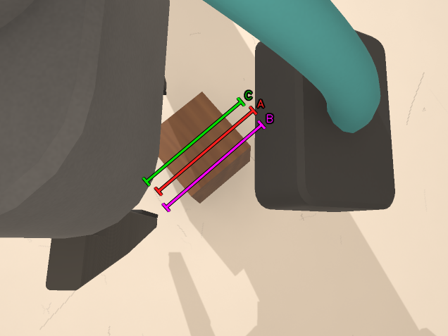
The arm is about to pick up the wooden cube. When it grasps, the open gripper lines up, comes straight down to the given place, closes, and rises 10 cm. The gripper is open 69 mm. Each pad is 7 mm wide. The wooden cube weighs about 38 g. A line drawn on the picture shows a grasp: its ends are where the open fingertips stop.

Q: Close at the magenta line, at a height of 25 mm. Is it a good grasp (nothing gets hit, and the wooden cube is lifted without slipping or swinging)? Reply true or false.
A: true
